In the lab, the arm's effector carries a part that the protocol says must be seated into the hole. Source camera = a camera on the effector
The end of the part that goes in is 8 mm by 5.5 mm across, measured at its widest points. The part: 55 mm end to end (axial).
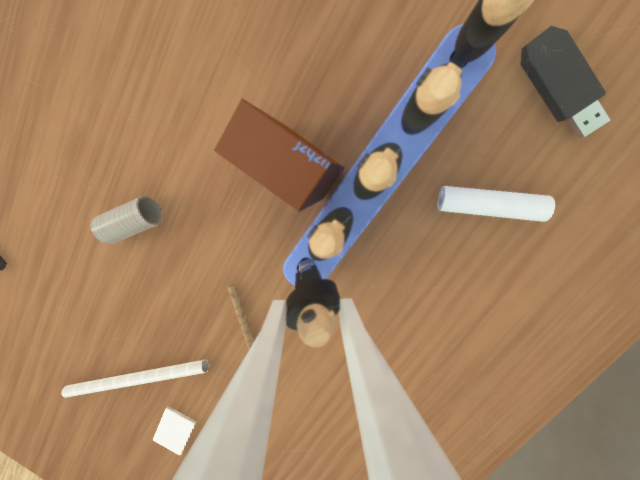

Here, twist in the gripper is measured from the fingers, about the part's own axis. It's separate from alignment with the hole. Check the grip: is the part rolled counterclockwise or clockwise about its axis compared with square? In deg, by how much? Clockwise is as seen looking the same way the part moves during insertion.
Counterclockwise, 25°
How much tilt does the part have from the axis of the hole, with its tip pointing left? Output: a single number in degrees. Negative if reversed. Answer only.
15
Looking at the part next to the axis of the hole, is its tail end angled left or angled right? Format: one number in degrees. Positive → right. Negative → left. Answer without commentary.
15
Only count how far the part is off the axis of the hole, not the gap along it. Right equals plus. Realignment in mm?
-1.0 mm
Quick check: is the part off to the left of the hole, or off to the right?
It's off to the right.
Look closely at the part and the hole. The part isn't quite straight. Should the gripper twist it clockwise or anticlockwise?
anticlockwise
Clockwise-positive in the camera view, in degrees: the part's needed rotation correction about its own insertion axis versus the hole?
-30°
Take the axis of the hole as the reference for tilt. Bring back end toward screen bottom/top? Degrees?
Toward screen top, 7°
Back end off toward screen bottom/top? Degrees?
Toward screen bottom, 7°
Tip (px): (306, 264)
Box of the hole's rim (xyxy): [297, 258, 313, 274]
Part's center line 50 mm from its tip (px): (315, 328)
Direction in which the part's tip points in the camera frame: [-0.10, -0.33, 0.94]
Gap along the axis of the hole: 1.3 mm
